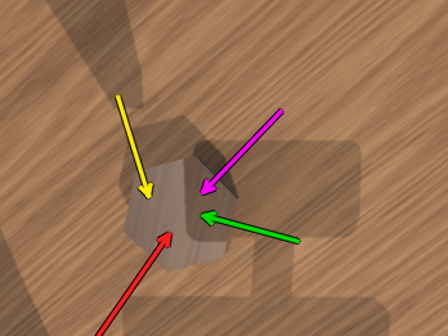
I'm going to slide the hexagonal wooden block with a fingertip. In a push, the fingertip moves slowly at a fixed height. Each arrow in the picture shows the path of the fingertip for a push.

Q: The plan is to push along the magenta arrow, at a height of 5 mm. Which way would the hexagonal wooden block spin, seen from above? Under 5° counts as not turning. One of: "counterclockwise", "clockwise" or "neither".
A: neither
